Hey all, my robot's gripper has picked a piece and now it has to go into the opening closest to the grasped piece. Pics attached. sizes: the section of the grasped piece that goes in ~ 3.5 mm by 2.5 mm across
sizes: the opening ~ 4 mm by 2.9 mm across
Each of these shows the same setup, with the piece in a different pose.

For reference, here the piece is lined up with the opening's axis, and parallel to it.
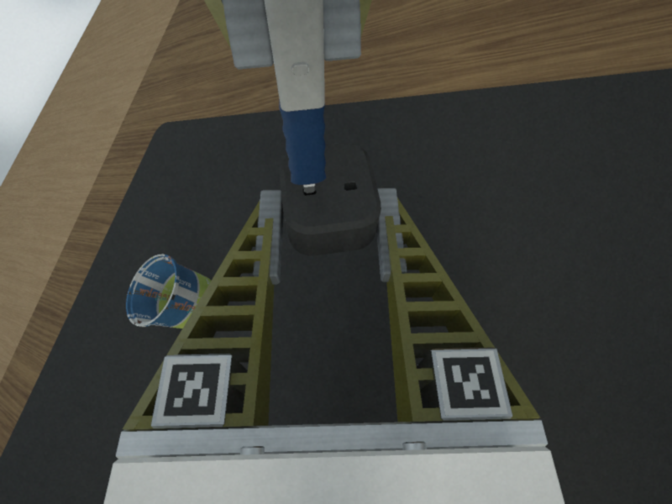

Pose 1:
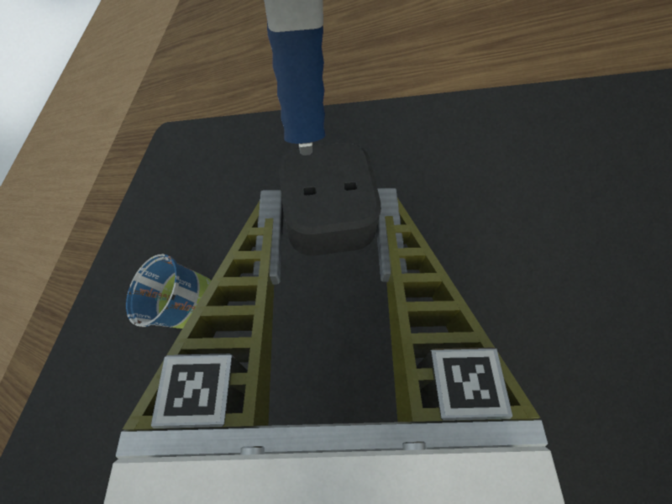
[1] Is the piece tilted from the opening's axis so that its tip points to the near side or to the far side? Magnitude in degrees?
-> 0°

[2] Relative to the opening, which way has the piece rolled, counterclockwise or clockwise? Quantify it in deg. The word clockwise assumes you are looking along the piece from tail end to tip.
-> 0°

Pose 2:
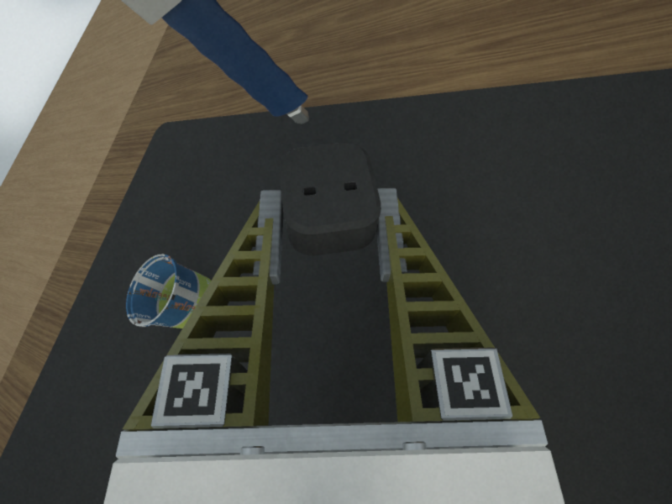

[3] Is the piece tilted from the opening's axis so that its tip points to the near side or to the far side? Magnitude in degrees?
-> far side, 3°

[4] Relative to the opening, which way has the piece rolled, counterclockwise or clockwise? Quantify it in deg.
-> clockwise, 10°

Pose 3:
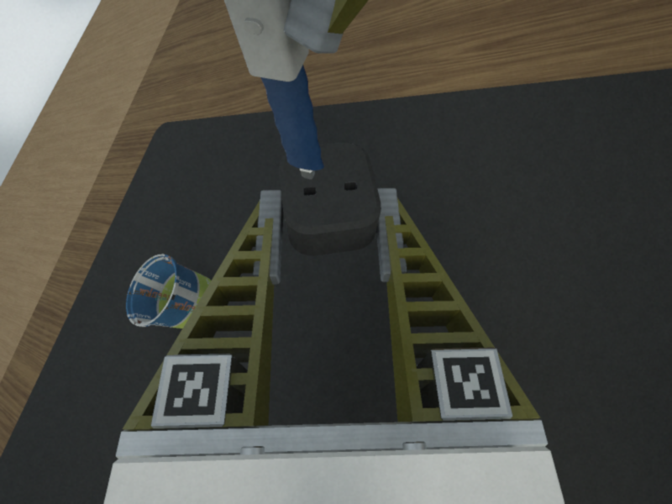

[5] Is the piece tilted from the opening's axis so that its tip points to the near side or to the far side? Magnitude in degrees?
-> 0°

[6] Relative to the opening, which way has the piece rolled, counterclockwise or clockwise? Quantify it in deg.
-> clockwise, 27°

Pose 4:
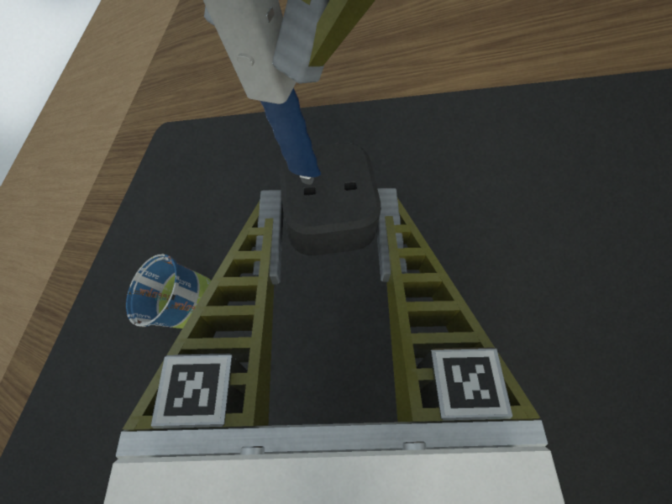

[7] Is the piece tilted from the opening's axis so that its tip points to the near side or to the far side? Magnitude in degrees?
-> far side, 1°

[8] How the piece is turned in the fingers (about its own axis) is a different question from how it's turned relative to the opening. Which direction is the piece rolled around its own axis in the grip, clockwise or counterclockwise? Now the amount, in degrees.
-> counterclockwise, 21°

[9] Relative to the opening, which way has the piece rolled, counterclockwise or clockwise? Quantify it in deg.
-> clockwise, 29°

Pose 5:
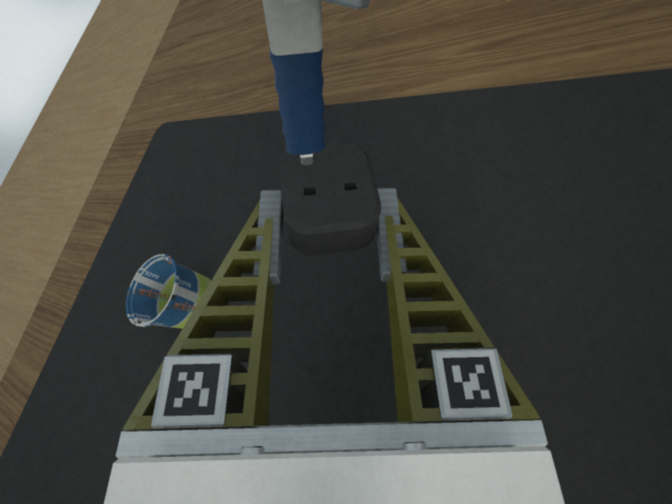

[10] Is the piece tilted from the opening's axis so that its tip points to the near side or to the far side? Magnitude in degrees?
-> 0°

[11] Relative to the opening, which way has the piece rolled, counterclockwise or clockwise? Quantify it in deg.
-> 0°

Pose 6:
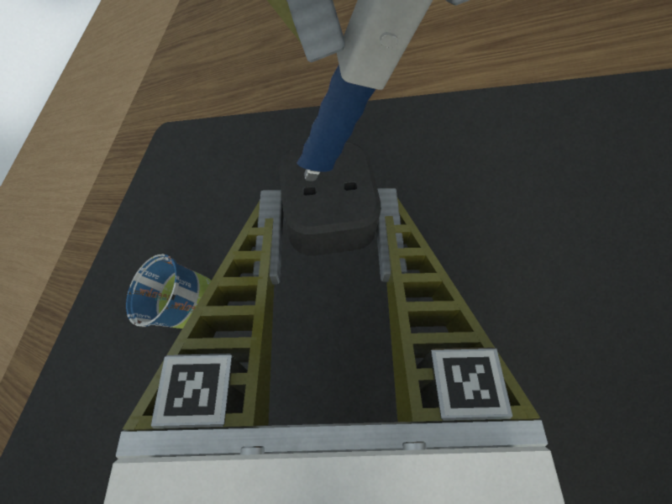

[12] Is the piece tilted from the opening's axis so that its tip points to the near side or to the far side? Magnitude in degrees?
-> near side, 1°

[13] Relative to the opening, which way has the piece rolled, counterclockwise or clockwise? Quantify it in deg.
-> clockwise, 1°

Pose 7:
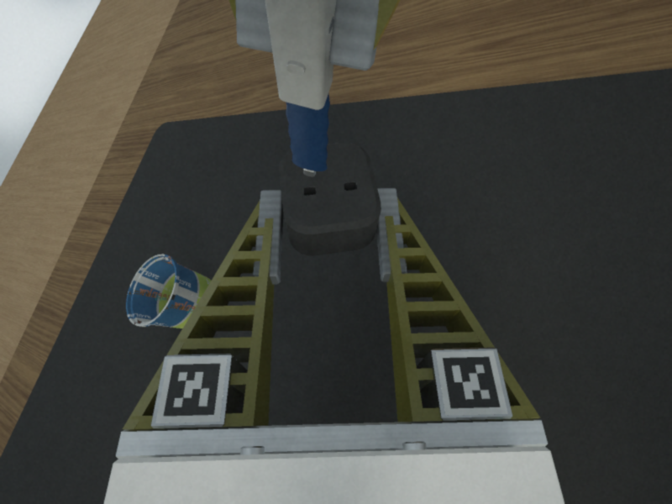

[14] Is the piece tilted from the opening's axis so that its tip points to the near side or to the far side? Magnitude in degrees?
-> far side, 9°

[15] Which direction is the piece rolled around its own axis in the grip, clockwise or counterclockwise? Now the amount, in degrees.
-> 0°

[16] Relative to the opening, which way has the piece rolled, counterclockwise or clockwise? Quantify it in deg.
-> clockwise, 24°
